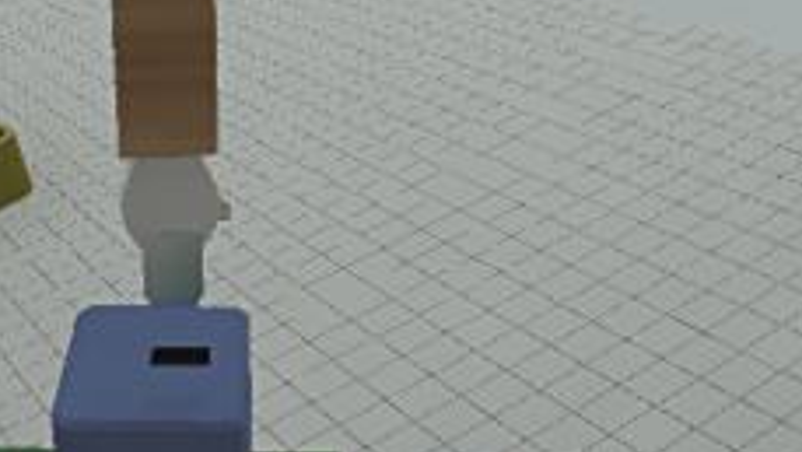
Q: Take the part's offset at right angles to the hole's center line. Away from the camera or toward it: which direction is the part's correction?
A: Away from the camera.
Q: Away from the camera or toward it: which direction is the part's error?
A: Toward the camera.
